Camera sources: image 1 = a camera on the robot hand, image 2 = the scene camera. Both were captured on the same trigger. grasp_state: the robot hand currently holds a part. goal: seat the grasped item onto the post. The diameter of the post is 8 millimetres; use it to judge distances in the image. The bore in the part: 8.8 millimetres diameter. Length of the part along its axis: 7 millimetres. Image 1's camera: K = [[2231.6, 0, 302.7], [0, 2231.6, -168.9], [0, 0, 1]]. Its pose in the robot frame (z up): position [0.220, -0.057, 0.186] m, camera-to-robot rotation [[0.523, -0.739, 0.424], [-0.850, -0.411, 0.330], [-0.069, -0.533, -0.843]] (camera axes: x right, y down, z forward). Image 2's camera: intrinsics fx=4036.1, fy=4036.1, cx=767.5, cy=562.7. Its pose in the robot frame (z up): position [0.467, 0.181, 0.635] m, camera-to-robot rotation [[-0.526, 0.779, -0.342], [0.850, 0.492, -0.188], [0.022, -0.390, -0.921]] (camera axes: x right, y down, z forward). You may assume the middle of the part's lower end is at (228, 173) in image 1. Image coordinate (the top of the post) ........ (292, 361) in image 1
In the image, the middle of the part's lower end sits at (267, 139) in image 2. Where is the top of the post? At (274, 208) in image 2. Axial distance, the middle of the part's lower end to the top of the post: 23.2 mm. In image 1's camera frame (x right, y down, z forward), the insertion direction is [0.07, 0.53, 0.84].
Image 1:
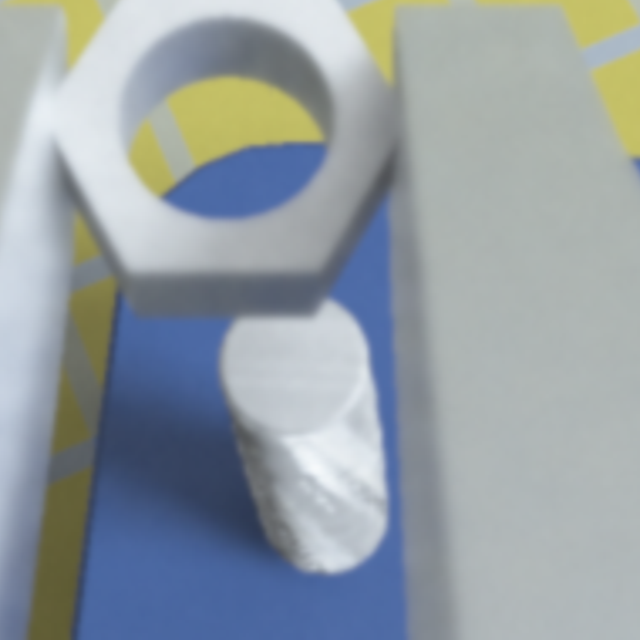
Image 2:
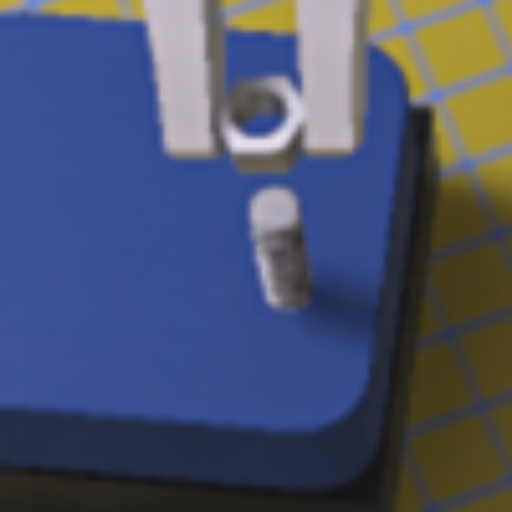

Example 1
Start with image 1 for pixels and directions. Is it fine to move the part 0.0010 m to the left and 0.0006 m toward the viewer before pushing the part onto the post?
Not yet. That move goes the wrong way. Tilt the part's rear end 4° to the left and 5° away from the viewer, pivoting on its leading end. Shift the part 0.0010 m to the right and 0.0006 m toward the viewer. Then guide it straight on.
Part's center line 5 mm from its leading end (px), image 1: (227, 131)
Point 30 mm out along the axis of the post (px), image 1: (238, 112)
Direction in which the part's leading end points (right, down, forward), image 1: [-0.02, 0.47, 0.88]
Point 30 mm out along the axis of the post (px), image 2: (256, 114)
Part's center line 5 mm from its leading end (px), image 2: (261, 120)
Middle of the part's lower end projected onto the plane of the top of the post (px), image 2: (281, 211)
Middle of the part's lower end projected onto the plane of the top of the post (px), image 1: (271, 354)
